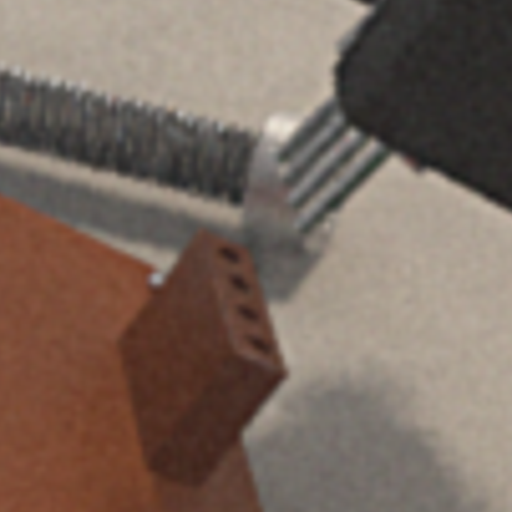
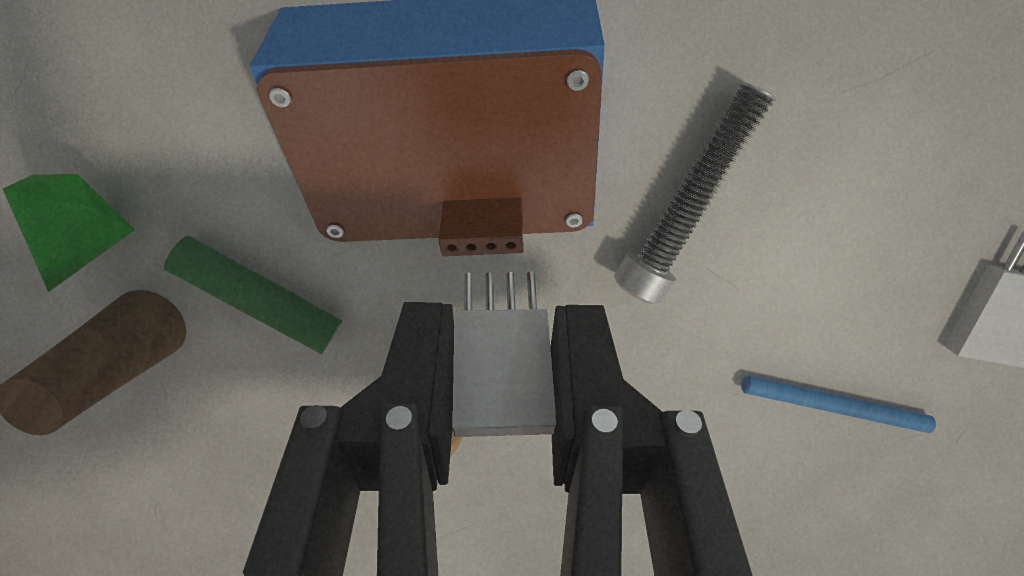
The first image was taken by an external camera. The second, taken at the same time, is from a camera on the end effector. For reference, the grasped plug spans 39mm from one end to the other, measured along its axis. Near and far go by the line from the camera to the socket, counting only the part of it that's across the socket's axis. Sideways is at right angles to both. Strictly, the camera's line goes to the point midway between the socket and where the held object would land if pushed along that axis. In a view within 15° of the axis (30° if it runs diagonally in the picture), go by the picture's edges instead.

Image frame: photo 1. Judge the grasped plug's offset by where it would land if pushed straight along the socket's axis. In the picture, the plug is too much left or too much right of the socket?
Too much left
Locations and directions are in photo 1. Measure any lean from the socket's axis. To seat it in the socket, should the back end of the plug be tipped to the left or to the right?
left
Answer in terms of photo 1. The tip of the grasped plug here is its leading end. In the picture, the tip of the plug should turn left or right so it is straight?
right
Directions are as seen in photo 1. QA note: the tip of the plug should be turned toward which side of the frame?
Right
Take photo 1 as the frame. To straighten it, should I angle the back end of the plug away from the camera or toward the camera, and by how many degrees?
Toward the camera, 6 degrees
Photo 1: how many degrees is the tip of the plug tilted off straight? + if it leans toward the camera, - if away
+6°
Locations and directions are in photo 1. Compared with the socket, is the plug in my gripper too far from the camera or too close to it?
It's too far from the camera.
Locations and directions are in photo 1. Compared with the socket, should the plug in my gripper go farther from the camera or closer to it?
It should go closer to the camera.
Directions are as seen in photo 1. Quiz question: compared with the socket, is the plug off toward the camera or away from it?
Away from it
